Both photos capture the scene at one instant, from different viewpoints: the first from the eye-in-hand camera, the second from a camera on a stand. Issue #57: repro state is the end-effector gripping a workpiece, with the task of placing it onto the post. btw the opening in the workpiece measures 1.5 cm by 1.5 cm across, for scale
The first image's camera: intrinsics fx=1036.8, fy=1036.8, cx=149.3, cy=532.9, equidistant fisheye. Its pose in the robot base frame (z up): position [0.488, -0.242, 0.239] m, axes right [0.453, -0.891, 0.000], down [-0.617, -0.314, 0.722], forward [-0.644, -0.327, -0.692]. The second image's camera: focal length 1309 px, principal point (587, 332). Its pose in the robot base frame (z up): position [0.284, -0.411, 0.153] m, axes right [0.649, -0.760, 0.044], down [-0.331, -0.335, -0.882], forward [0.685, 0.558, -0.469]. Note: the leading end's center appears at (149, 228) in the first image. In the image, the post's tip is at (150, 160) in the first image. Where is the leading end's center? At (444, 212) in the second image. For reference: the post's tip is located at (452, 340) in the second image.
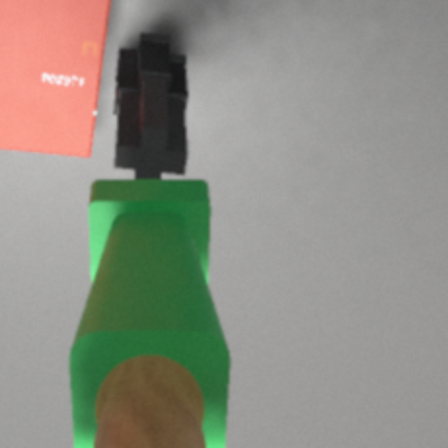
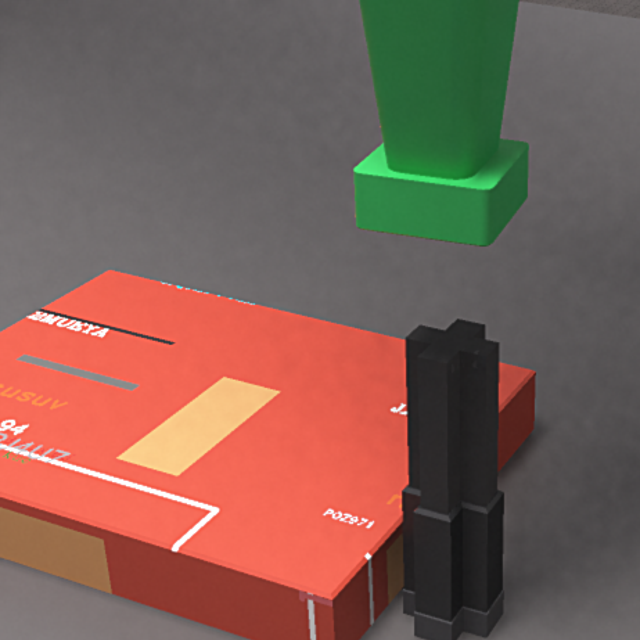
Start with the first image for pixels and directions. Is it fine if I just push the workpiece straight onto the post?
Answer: Not yet. Roll the workpiece 7° clockwise, as seen from its back end. Shift the workpiece 2.6 mm closer to the camera. Then guide it straight on.
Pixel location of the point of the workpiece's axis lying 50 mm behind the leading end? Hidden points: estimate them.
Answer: (149, 406)
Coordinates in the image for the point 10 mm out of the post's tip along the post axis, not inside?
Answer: (151, 183)
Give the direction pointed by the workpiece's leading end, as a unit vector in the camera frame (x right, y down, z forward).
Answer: [0.00, -0.72, 0.69]
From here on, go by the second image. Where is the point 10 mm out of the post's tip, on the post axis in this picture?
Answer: (452, 282)
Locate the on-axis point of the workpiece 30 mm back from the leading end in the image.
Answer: (443, 6)
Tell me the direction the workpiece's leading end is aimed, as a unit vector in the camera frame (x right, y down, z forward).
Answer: [-0.04, 0.88, 0.47]
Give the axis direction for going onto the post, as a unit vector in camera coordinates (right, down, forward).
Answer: [-0.04, 0.88, 0.47]
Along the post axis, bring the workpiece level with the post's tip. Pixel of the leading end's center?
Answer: (445, 347)
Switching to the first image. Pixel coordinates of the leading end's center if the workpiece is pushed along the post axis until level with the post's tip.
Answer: (149, 172)
